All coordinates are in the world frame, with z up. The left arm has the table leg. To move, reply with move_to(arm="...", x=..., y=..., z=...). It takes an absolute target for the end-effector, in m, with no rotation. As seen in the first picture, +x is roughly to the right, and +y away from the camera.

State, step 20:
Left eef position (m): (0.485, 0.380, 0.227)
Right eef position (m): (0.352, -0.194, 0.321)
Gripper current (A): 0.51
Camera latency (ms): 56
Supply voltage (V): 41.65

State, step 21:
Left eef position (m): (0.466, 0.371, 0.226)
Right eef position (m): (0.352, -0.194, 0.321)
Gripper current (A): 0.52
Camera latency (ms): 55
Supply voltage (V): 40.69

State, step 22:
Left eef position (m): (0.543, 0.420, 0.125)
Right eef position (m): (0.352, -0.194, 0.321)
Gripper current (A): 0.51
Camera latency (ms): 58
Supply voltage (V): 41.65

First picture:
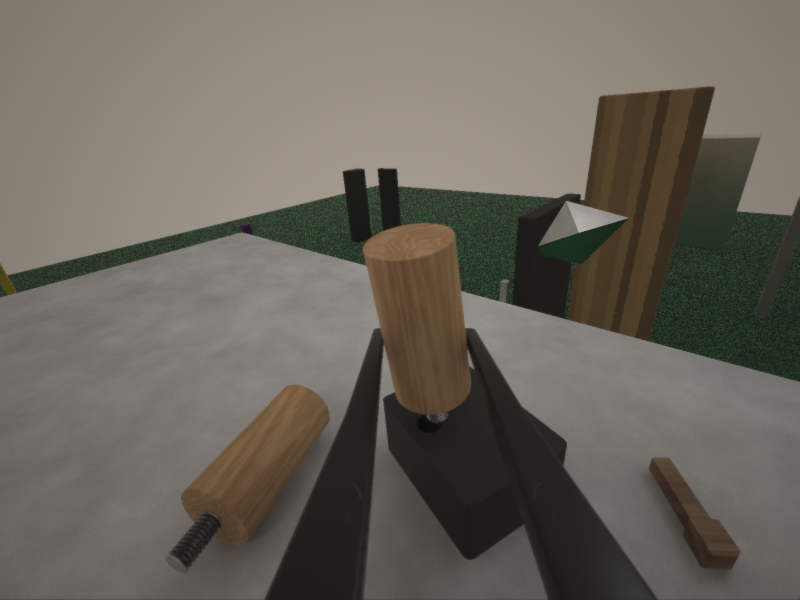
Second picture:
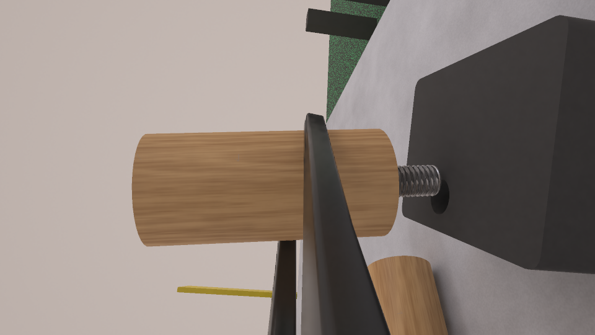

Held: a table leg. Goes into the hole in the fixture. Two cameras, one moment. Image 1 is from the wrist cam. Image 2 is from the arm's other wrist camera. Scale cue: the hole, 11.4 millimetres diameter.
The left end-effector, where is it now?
(0.543, 0.420, 0.125)
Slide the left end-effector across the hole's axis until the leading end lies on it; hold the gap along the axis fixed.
move_to(arm="left", x=0.539, y=0.418, z=0.125)
